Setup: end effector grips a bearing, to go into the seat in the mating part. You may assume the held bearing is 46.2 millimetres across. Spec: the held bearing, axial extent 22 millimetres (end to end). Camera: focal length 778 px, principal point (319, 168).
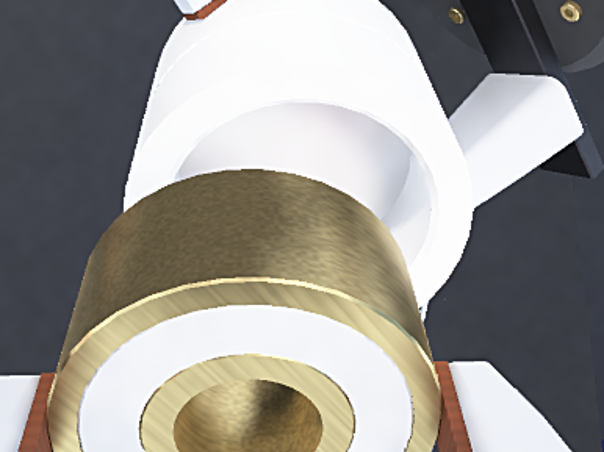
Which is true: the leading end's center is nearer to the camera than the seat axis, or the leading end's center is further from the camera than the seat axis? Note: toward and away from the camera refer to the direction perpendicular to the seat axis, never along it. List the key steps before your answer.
Leading end at (249, 308), seat at (300, 224)
Gap along the axis ≈ 26.9 mm
Pushed straight in, it lands at (250, 202)
Its miss has a component of 24.3 px nearer to the camera
Scale that way ≈ 4.78 px/mm
Offset = 24.3 / 4.78 = 5.1 mm
Answer: nearer

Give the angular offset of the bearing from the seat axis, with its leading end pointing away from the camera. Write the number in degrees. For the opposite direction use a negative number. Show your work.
Leading end at (249, 308)
20 mm back along its center line: (248, 421)
If it were straight, that would be at (248, 420)
The difference has a component of 0.1 px further from the camera
At about 5.76 px/mm, that's 0.1 / 5.76 = 0.0 mm
Its tail end leans asin(0.0 / 20) = 0° that way
Answer: 0

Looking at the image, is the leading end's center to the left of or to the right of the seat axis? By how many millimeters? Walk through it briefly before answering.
Leading end at (249, 308), seat at (300, 224)
Gap along the axis ≈ 26.9 mm
Pushed straight in, it lands at (250, 202)
Its miss has a component of 49.6 px to the left
Scale that way ≈ 5.8 px/mm
Offset = 49.6 / 5.8 = 8.6 mm
Answer: 8.6 mm left

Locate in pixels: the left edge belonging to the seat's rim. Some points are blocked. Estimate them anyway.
(166, 230)

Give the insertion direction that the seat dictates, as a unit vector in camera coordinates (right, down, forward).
[-0.07, -0.52, 0.85]

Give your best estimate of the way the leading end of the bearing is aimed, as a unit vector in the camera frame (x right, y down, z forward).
[-0.07, -0.52, 0.85]
